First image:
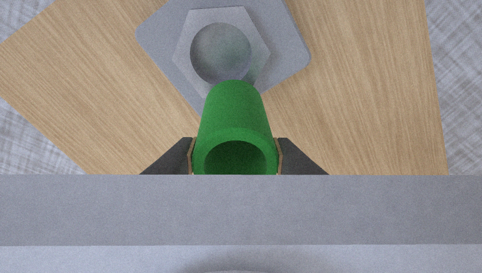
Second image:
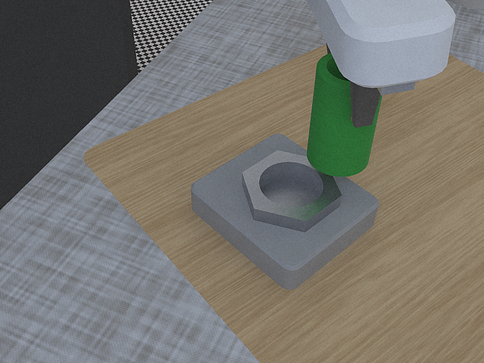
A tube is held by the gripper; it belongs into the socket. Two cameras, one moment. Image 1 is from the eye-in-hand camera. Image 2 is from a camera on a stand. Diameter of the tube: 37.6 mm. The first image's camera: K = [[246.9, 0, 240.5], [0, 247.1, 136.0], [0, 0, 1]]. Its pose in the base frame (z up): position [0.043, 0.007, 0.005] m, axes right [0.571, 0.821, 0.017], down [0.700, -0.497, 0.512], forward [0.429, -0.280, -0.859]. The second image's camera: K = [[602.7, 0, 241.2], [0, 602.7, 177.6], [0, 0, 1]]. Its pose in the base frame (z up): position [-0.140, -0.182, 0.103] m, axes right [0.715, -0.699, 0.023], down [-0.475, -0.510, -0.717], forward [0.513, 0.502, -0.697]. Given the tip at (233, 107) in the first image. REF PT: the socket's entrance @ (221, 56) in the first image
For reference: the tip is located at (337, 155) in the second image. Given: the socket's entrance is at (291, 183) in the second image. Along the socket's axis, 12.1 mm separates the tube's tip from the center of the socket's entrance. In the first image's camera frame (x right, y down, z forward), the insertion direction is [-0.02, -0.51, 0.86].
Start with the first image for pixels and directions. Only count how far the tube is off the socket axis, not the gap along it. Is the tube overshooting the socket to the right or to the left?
right

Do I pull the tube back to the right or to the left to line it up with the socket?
left

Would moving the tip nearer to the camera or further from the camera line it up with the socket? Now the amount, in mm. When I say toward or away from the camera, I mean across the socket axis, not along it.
nearer, 28.6 mm

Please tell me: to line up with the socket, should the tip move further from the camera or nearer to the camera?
nearer

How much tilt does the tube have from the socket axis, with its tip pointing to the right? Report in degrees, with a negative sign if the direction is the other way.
-1

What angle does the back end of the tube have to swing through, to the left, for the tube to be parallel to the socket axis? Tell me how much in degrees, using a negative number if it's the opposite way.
1

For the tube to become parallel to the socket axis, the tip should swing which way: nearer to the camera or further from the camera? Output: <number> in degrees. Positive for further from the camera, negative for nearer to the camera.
-1

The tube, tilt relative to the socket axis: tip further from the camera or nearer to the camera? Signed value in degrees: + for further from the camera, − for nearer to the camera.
1
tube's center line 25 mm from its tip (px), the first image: (234, 126)
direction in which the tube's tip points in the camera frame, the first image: [-0.04, -0.51, 0.86]
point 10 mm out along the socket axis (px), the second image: (292, 171)
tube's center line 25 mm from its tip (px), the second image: (342, 123)
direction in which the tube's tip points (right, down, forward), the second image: [-0.01, 0.73, 0.68]
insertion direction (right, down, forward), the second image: [-0.02, 0.72, 0.70]
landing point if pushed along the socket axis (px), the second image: (335, 170)
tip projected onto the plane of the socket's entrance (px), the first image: (234, 100)

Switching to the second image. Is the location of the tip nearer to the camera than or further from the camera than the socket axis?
further

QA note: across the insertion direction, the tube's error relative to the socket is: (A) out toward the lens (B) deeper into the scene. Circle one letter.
B
